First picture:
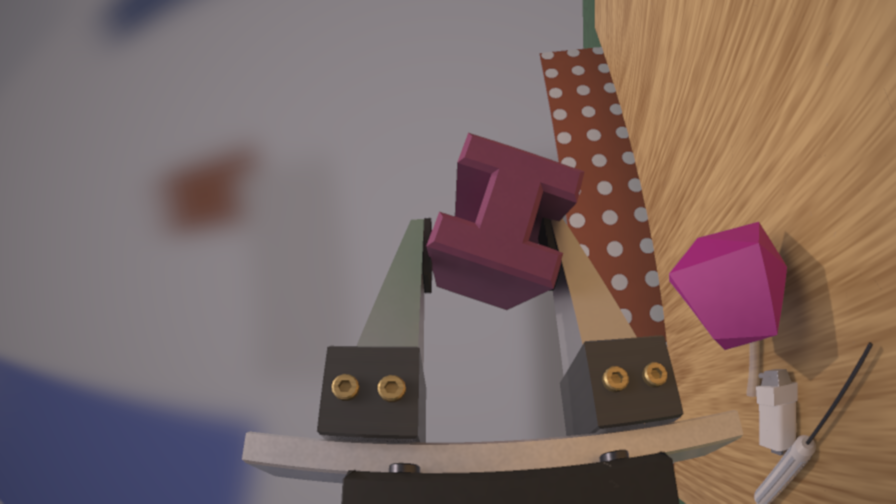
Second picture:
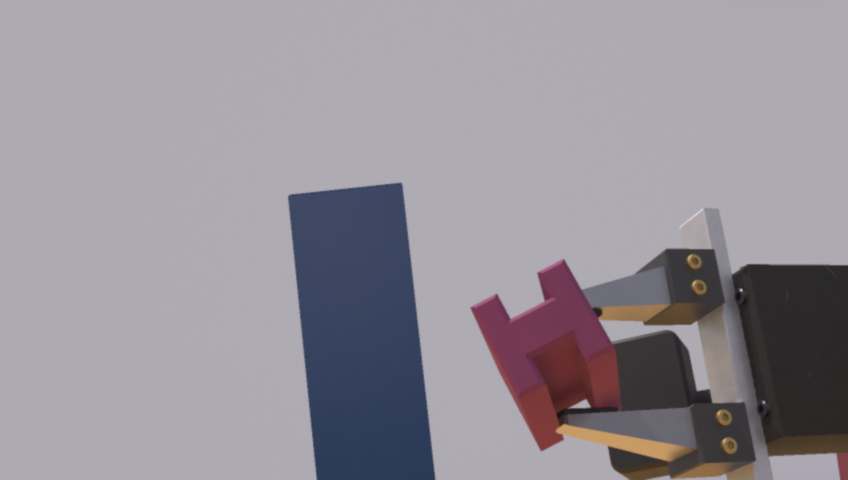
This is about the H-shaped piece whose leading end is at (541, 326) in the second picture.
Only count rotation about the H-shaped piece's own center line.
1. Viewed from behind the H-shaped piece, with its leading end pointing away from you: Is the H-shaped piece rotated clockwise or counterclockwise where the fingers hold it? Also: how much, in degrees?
20° clockwise

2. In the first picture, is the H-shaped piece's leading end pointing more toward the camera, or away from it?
Away

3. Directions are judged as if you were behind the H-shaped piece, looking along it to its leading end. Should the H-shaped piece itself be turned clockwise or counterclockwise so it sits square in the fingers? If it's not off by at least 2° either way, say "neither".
Counterclockwise
